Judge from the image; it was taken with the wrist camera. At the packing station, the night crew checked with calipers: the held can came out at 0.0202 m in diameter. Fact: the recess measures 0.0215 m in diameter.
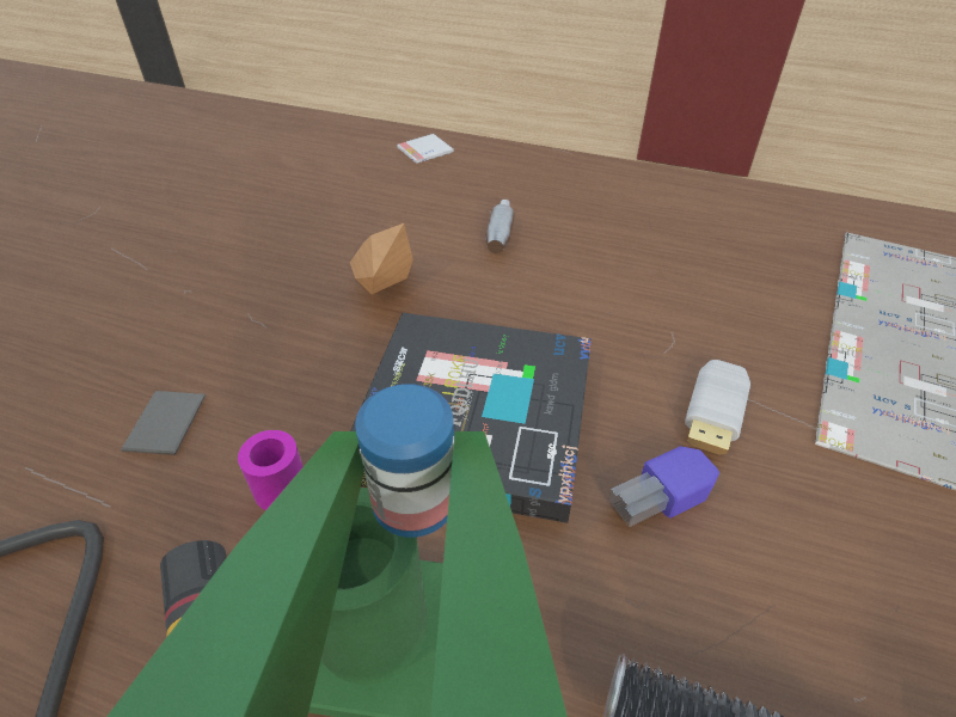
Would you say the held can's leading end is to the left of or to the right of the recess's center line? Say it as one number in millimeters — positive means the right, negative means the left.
16.9

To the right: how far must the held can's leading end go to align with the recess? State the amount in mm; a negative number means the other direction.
-16.9

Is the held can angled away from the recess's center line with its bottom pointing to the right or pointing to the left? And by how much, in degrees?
0°

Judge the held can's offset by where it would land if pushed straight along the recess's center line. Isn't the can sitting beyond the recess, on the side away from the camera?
Yes

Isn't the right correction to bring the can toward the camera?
Yes

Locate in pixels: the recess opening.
[348, 543]

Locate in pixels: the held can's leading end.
[415, 503]

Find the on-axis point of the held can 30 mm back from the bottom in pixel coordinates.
[405, 425]

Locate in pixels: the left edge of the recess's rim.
[302, 554]

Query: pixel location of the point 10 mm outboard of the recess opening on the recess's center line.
[342, 520]

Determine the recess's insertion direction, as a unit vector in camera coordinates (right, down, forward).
[0.00, 0.71, 0.71]

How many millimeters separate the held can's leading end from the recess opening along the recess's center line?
1.8 mm

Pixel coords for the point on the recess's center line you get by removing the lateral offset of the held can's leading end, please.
[347, 539]

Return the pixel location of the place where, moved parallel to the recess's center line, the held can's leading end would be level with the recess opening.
[415, 508]
